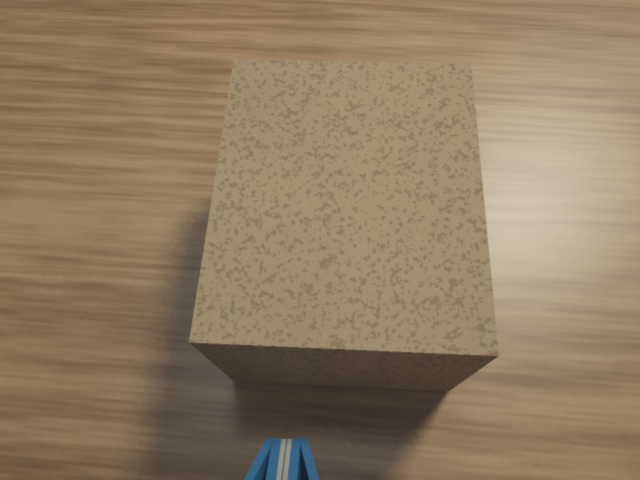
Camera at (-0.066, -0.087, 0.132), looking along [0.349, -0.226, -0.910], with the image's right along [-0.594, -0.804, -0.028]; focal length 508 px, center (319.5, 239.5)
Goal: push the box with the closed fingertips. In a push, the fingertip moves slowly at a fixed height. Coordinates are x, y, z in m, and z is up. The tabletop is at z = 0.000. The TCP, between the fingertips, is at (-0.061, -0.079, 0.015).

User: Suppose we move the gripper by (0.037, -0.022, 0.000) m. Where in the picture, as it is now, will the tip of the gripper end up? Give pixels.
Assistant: (276, 282)

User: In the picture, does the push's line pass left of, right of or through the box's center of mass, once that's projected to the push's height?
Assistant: Left of it

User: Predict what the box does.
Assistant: It slides, and turns clockwise by about 20° (seen from above).

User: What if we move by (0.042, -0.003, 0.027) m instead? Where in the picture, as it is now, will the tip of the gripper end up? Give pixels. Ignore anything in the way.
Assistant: (162, 271)

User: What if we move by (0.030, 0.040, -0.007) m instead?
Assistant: (72, 470)
